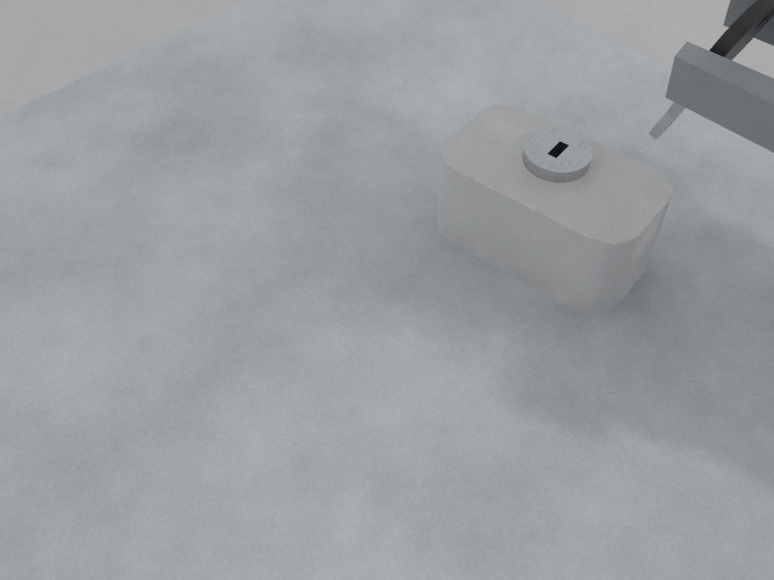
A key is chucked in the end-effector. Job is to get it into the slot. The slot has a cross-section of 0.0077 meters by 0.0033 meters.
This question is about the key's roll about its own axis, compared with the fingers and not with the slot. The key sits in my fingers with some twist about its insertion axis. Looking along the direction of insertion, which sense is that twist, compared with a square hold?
Clockwise

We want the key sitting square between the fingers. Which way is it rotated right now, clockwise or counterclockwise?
Right now it's rotated clockwise, by 8°.

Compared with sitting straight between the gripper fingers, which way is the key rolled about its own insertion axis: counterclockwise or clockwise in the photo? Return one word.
clockwise

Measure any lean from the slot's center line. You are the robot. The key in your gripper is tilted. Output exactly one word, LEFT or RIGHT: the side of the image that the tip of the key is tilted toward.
LEFT

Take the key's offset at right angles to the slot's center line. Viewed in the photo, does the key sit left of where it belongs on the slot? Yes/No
No

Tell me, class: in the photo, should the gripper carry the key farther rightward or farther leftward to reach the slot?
It should carry it farther leftward.

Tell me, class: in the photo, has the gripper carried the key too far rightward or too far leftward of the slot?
It has carried it too far rightward.

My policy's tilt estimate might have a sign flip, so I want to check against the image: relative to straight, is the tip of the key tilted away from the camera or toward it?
The tip is tilted away from the camera.

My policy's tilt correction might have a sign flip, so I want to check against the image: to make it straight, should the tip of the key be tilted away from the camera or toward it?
The tip should be tilted toward the camera.

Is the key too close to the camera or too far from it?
Too close
